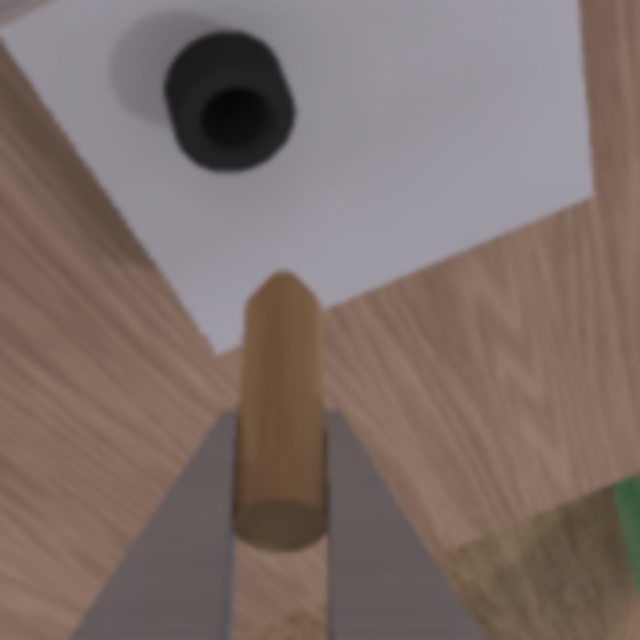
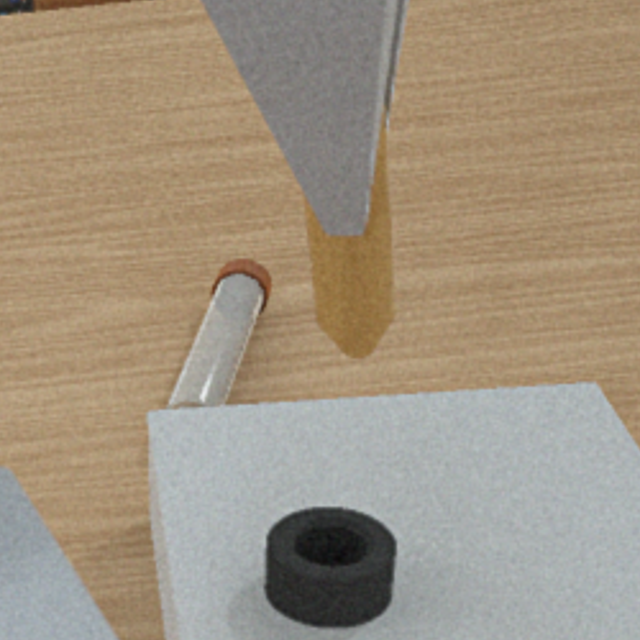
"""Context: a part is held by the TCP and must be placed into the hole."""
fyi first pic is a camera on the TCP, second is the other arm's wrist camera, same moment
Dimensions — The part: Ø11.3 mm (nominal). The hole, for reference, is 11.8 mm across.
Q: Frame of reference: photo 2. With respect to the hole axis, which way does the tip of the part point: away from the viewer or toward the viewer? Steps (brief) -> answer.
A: If it were straight, the part would be seen about 62° from end-on
It's seen about 49° from end-on
Its tail end leans 62 - 49 = 13° toward the viewer, so its tip points away from the viewer
So: away
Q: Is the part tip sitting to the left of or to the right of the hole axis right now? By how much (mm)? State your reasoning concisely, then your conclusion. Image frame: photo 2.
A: Tip at (358, 348), hole at (331, 540)
Gap along the axis ≈ 36.0 mm
Pushed straight in, it lands at (344, 543)
Its miss has a component of 13.7 px to the right
Scale that way ≈ 6.29 px/mm
Offset = 13.7 / 6.29 = 2.2 mm
So: 2.2 mm right
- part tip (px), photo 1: (283, 282)
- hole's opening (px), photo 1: (235, 123)
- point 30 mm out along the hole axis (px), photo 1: (275, 243)
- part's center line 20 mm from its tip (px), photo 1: (282, 379)
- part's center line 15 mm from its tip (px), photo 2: (352, 269)
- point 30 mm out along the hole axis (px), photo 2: (341, 381)
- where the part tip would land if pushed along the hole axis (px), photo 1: (235, 134)
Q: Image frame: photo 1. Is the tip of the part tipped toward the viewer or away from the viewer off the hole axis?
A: away
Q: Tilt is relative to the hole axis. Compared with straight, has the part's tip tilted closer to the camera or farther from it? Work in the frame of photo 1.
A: Farther from the camera.
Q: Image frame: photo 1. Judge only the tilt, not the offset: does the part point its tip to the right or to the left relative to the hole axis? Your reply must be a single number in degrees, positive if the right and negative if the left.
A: 12
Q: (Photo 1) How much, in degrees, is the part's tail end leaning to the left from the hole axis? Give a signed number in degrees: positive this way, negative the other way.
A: 12
